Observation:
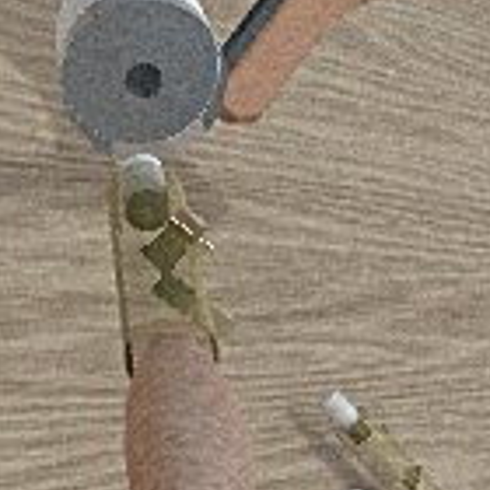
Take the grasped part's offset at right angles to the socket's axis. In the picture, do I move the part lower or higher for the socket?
Move it lower in the picture.
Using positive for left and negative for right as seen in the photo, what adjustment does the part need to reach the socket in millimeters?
-3 mm
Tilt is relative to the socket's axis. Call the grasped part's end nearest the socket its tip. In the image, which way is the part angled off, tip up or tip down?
Tip up
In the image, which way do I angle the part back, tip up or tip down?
Tip down
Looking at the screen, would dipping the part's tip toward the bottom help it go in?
Yes
